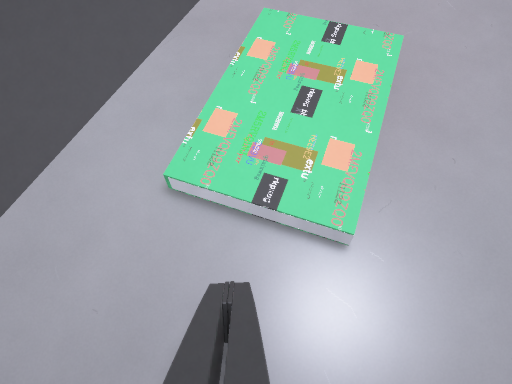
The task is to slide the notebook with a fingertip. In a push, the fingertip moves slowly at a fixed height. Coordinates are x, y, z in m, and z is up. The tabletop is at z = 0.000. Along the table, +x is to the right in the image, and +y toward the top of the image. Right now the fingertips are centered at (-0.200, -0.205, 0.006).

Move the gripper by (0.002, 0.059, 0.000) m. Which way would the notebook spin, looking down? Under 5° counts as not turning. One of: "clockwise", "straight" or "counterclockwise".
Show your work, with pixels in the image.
The push goes from (230, 299) to (240, 165).
In the image, it goes mostly up.
The center of mass is at (298, 104).
The push's line passes left of the center of mass.
Pushing up, left of the center of mass, turns it clockwise.
Answer: clockwise

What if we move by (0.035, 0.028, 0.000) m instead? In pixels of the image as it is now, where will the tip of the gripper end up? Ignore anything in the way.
(320, 228)

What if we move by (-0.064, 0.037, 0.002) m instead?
(79, 208)
